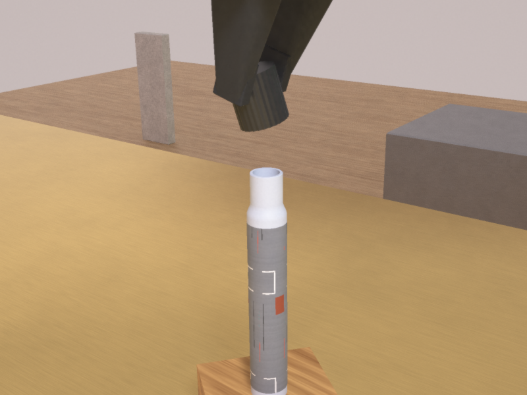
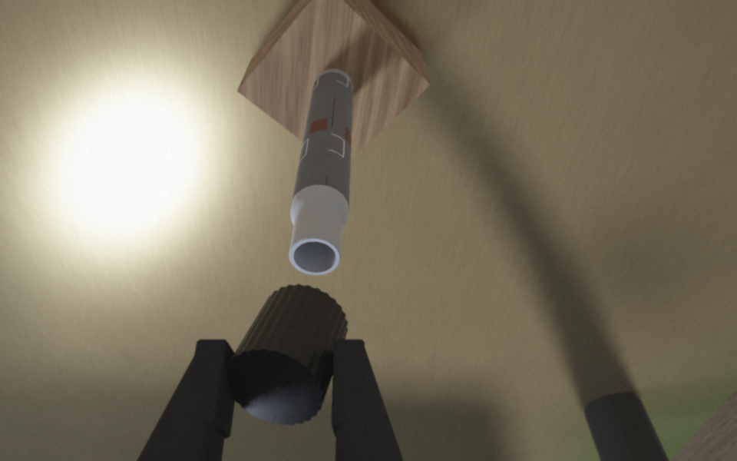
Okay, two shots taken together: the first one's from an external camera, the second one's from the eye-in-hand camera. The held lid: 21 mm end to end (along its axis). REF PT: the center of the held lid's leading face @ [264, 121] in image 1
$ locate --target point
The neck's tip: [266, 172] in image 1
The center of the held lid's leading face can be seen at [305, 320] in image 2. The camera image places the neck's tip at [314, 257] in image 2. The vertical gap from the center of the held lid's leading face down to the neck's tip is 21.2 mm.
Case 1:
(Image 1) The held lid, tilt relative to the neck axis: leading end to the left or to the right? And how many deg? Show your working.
Leading end at [264, 121]
10 mm back along its center line: [257, 97]
If it were straight, that would be at [264, 96]
The difference has a component of 6.7 px to the left
At about 2.58 px/mm, that's 6.7 / 2.58 = 2.6 mm
Its back end leans asin(2.6 / 10) = 15° that way, so its leading end points to the right
=> Right, 15°
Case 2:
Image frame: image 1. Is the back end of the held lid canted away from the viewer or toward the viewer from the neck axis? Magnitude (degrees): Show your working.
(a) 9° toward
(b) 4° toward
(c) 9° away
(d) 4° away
Leading end at [264, 121]
10 mm back along its center line: [257, 97]
If it were straight, that would be at [264, 96]
The difference has a component of 0.4 px toward the viewer
At about 0.54 px/mm, that's 0.4 / 0.54 = 0.7 mm
Its back end leans asin(0.7 / 10) = 4° that way, so its leading end points away from the viewer
=> b
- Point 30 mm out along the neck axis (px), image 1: [265, 99]
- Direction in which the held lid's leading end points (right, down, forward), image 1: [0.28, 0.88, 0.39]
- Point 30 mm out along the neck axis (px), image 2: [304, 351]
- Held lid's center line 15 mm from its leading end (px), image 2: [283, 366]
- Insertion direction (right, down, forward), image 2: [0.00, -0.64, 0.77]
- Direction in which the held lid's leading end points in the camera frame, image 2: [0.20, -0.47, 0.86]
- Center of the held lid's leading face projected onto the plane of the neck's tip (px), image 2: [312, 257]
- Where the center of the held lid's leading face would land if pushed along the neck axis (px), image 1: [265, 172]
